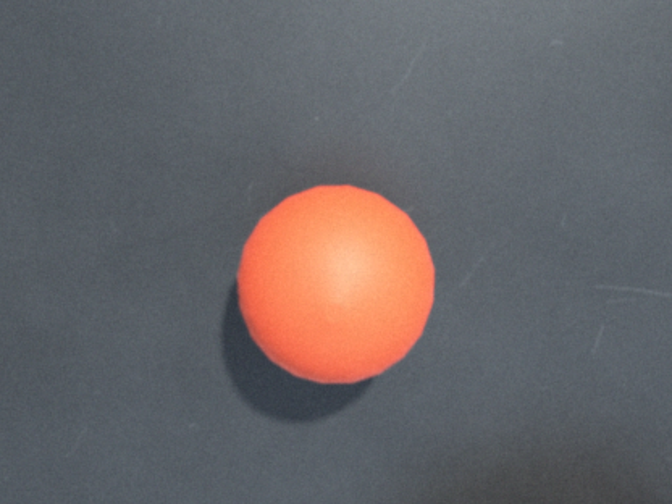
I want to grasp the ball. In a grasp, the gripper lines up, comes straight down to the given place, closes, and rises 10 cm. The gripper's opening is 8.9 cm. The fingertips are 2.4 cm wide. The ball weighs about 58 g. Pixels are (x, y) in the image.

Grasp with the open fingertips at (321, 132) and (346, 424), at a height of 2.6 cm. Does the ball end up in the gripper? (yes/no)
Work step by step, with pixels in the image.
Way in: clear.
The fingers overlap it by 3.1 cm from their tips.
Width at the pads: 5.6 cm
Once gripped, the pads press on it head-on.
Weight: about 58 g
Center of mass: (335, 285), 0.1 cm horizontally from the middle of where it's gripped
The pads can hold that.
Answer: yes
